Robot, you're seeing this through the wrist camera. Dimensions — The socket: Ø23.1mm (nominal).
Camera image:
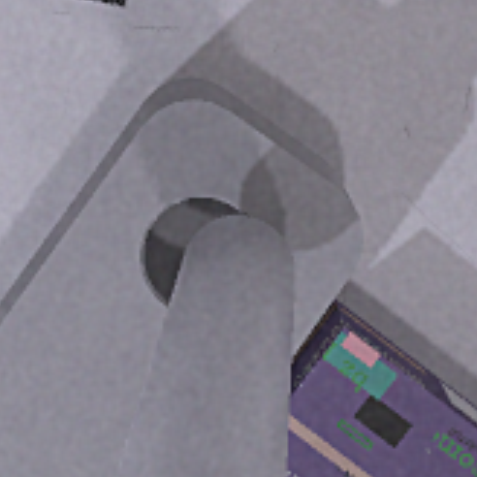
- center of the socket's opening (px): (201, 255)
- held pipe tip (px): (238, 271)
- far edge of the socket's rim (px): (209, 312)
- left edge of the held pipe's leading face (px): (183, 276)
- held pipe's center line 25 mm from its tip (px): (229, 325)
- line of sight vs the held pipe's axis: 21°
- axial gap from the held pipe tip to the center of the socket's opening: 11 mm
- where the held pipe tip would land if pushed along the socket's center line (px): (235, 251)
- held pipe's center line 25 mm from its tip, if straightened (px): (248, 323)

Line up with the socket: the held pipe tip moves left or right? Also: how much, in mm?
7 mm left

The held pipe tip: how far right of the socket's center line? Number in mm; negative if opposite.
7

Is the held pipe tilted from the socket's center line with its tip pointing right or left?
right

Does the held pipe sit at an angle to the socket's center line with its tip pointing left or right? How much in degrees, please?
7° right
